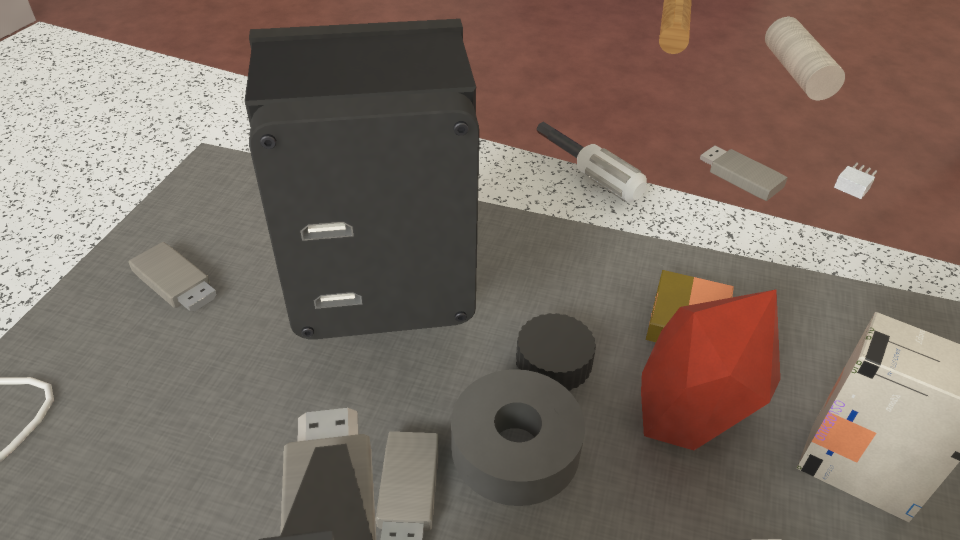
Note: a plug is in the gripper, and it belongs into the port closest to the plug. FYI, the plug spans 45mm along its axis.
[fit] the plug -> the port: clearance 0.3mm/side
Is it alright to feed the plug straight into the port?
Yes. It's lined up and straight, so slide it straight in.
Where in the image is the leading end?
(328, 414)
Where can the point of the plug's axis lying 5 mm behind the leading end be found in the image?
(328, 432)
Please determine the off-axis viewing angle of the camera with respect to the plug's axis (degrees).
54
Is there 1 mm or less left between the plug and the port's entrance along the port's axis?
no
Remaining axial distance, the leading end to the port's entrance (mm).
68.3 mm
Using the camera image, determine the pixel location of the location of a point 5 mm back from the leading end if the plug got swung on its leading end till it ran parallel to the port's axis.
(328, 432)
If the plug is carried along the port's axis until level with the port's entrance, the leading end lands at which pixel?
(326, 231)
